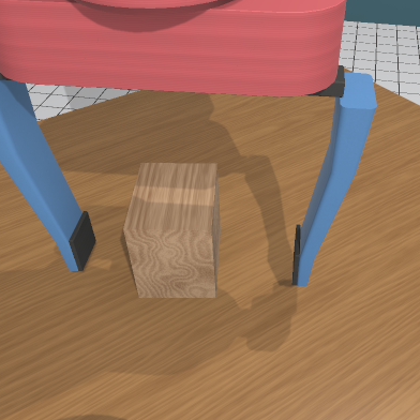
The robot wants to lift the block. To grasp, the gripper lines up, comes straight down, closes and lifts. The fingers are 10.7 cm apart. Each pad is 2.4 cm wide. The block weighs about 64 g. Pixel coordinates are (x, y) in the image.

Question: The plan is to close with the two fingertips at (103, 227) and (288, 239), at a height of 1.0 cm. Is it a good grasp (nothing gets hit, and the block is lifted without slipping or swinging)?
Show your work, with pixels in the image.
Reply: Way in: clear.
The fingers overlap it by 3.7 cm from their tips.
Width at the pads: 4.1 cm
Once gripped, the pads press on it head-on.
Weight: about 64 g
Center of mass: (178, 230), 1.3 cm horizontally from the middle of where it's gripped
The pads can hold that.
Answer: Yes
